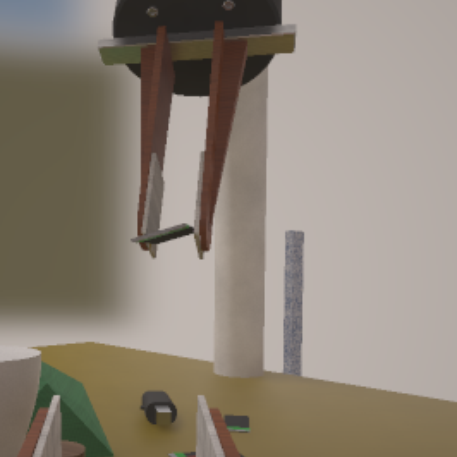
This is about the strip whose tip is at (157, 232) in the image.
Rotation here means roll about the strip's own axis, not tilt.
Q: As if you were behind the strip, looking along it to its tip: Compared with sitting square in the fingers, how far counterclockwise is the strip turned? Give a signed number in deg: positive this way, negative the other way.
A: -17
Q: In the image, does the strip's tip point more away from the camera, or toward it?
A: toward
